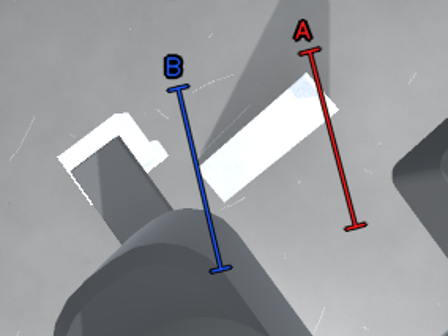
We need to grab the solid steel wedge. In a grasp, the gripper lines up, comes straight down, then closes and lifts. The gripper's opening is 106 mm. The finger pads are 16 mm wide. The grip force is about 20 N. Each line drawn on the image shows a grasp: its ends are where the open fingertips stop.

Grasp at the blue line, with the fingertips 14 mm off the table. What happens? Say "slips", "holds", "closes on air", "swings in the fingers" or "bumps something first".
closes on air
